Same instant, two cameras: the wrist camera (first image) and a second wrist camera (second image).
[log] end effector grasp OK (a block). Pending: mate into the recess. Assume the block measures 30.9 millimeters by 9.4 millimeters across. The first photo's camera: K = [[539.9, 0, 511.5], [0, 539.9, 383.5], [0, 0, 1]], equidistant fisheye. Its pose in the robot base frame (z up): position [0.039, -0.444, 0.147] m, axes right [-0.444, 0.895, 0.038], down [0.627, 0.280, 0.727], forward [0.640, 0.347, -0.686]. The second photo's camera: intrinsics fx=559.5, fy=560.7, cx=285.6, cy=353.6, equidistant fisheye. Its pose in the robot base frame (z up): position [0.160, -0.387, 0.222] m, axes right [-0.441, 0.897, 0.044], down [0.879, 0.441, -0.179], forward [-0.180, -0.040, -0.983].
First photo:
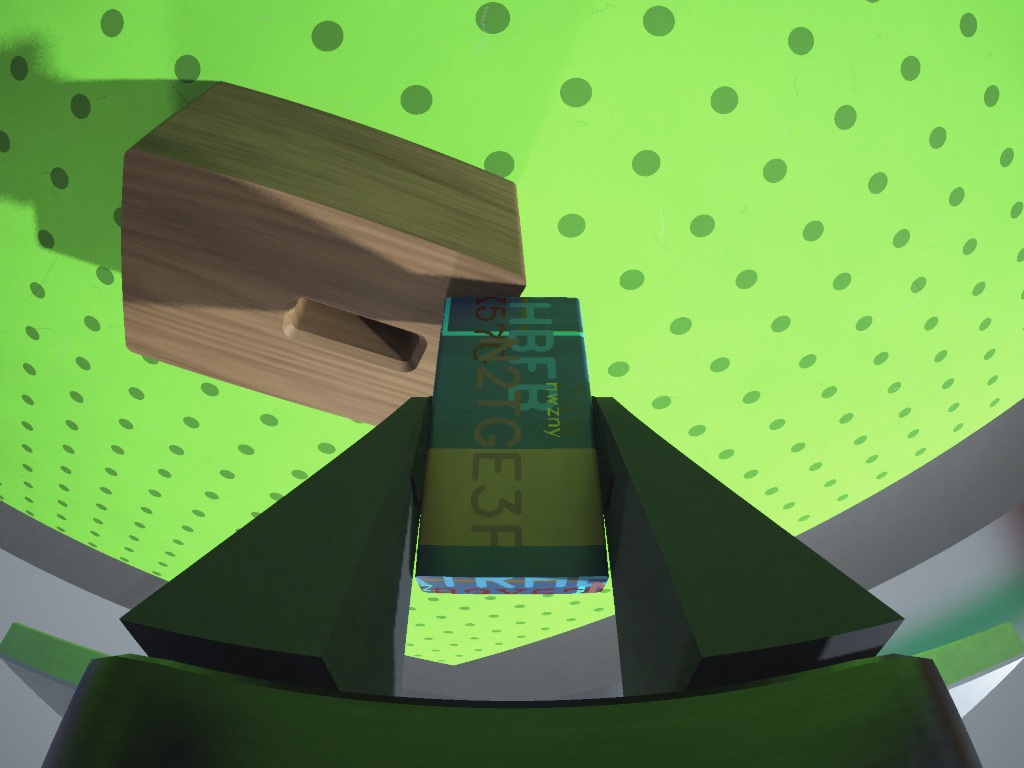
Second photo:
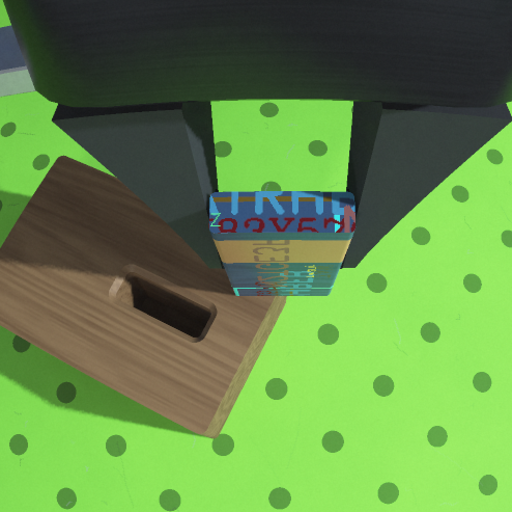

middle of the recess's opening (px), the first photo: (353, 336)
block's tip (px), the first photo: (512, 311)
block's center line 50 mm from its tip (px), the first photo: (512, 510)
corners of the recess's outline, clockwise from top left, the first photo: (296, 301), (421, 340), (407, 368), (288, 332)
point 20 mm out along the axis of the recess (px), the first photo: (338, 396)
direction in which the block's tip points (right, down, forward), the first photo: [0.00, -0.78, 0.63]
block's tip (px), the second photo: (282, 281)
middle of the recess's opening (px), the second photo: (161, 302)
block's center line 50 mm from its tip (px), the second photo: (282, 232)
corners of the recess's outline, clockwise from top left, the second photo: (128, 267), (212, 309), (197, 338), (112, 295)
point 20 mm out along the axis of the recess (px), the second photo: (150, 283)
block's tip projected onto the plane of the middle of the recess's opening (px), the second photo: (282, 282)
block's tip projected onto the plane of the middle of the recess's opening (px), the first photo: (511, 309)
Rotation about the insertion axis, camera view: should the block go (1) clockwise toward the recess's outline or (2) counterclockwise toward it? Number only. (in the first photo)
1
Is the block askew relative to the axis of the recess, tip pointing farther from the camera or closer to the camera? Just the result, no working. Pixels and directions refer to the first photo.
closer
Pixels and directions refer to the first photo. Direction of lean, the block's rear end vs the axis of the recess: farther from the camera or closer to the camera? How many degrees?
farther, 5 deg
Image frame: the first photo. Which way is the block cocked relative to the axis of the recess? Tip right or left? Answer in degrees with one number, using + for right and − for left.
1
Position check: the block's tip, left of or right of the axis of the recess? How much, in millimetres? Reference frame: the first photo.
right, 37.0 mm
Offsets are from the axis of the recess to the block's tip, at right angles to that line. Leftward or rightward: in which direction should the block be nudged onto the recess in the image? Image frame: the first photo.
Leftward
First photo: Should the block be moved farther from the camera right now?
Yes
